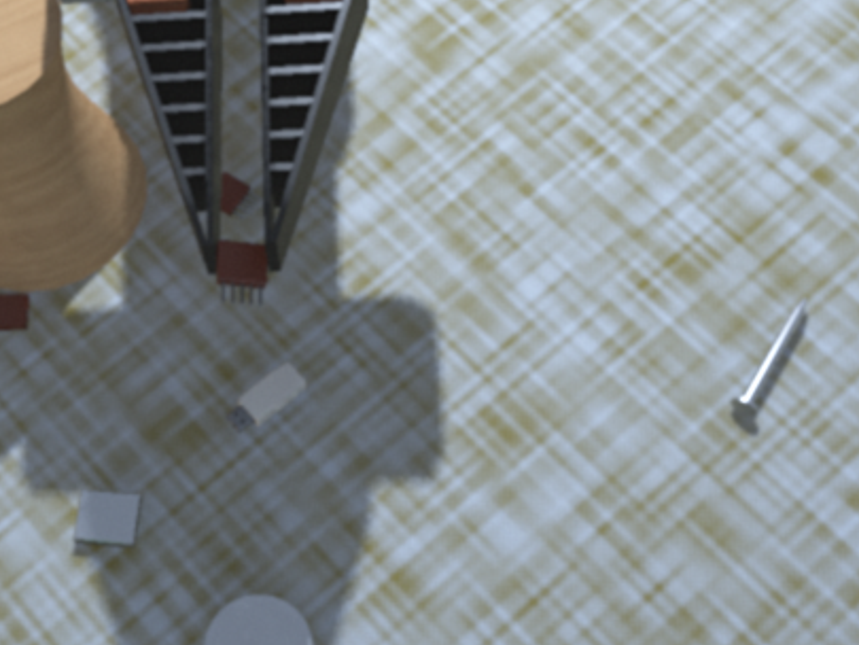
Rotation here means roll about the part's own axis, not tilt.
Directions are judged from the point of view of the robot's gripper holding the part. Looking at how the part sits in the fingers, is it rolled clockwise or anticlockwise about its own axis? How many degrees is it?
17.7 degrees anticlockwise
